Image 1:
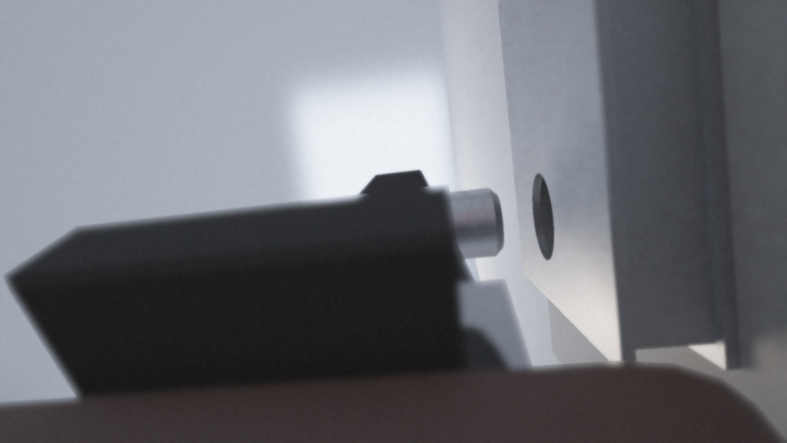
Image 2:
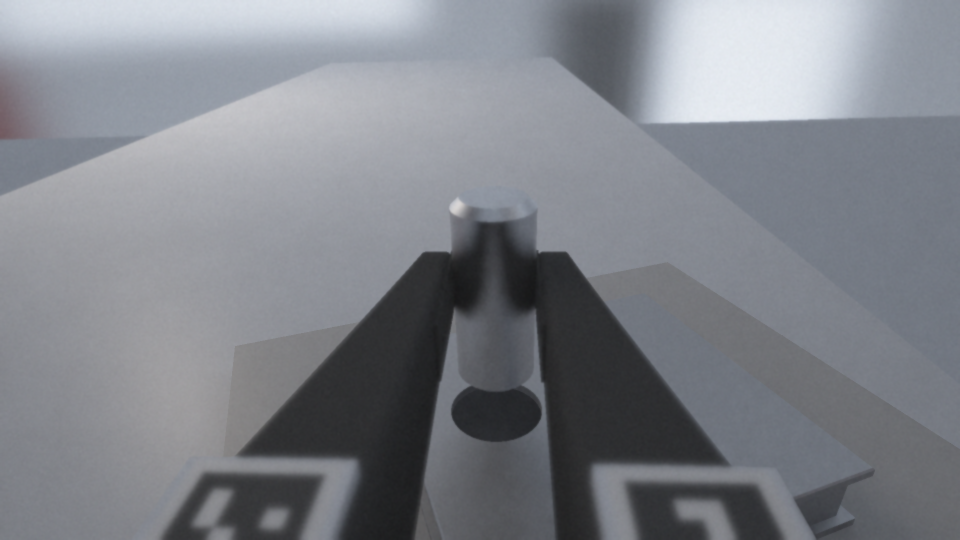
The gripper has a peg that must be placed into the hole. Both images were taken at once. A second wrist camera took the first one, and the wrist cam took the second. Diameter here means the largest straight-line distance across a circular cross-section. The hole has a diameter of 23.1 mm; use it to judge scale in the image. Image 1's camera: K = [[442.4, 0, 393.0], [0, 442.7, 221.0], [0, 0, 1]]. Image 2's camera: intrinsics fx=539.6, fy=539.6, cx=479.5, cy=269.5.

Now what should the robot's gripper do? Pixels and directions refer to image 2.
It's lined up and straight, so slide it straight in.
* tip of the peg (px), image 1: (499, 221)
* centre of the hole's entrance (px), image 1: (542, 216)
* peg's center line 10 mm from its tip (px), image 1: (461, 225)
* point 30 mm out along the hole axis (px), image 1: (428, 228)
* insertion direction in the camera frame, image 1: [0.99, -0.10, -0.11]
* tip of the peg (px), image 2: (495, 373)
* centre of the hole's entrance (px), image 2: (496, 408)
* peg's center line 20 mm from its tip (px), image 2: (494, 302)
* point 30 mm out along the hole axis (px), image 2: (494, 306)
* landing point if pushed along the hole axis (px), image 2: (496, 408)
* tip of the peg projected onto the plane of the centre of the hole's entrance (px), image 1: (542, 216)
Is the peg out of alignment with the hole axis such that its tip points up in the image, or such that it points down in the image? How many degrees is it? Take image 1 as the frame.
0°
